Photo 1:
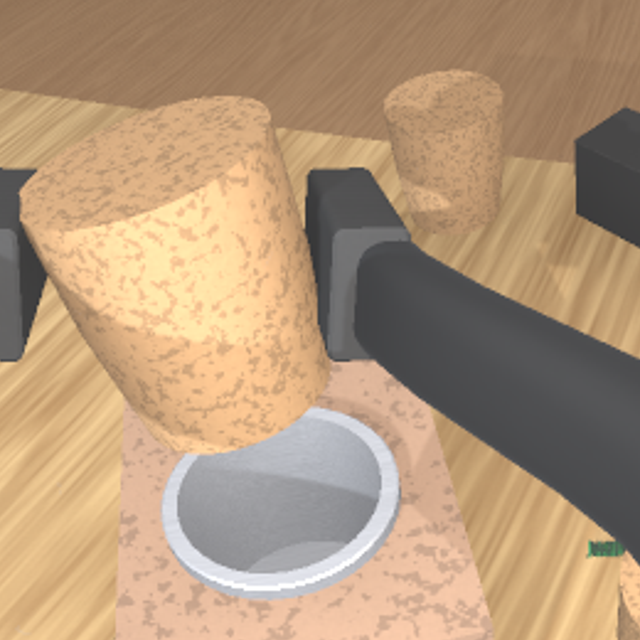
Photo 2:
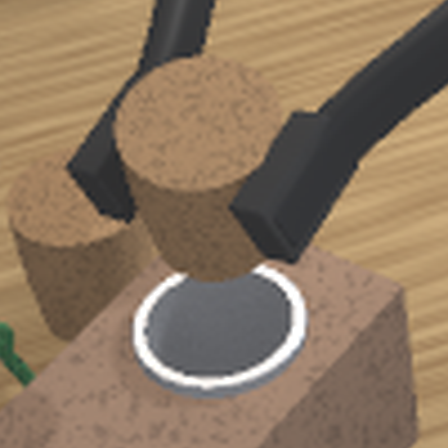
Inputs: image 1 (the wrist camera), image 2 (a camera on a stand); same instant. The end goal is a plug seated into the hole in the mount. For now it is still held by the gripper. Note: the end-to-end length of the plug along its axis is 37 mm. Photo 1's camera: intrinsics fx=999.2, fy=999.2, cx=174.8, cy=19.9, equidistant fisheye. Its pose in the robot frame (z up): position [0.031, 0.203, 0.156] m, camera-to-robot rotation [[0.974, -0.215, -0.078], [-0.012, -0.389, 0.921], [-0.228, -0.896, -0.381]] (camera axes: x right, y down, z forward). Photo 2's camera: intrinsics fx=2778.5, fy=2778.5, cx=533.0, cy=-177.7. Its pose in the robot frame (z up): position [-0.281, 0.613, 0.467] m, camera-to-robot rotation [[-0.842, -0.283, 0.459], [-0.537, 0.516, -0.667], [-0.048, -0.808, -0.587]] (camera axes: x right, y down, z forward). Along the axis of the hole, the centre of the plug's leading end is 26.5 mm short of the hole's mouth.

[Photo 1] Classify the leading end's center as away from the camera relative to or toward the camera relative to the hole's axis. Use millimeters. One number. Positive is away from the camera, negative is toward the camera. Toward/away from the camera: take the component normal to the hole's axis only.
-2.4
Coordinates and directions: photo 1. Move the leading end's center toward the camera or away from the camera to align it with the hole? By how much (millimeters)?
2.4 mm away
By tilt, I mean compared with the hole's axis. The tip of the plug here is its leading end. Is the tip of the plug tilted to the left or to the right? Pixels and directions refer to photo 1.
The tip is tilted to the right.
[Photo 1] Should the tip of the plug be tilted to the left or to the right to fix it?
The tip should be tilted to the left.
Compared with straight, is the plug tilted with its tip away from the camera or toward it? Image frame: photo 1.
It's tilted with its tip toward the camera.
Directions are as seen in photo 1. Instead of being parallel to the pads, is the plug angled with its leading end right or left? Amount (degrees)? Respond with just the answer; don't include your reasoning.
20° right
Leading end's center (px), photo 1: [236, 388]
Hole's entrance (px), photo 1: [278, 490]
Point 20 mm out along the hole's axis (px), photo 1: [254, 405]
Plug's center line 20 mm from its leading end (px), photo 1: [187, 270]
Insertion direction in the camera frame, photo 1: [0.23, 0.90, 0.38]
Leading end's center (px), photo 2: [218, 228]
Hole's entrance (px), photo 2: [219, 322]
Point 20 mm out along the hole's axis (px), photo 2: [208, 255]
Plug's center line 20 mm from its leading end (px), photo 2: [207, 171]
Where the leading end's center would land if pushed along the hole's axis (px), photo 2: [232, 317]
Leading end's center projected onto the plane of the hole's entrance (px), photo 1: [269, 504]
